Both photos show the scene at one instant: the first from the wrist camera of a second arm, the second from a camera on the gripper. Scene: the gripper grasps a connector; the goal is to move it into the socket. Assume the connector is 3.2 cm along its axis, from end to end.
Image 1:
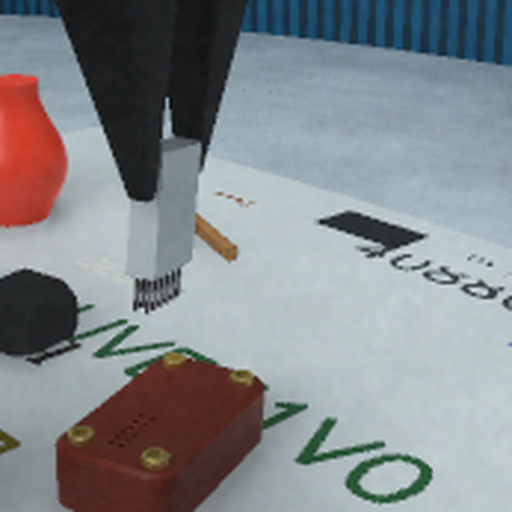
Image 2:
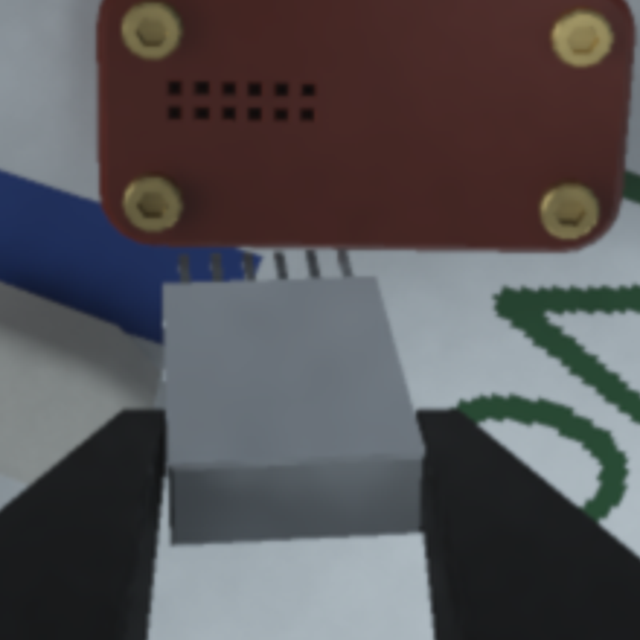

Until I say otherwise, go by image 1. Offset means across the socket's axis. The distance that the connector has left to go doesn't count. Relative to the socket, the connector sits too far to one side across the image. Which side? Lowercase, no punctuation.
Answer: right
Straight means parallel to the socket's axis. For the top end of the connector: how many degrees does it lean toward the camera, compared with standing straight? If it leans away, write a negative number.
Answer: -3°
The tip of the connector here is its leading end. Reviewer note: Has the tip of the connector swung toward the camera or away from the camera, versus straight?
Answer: The tip has swung 3° toward the camera.
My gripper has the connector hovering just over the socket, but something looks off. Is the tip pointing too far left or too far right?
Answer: Too far left.
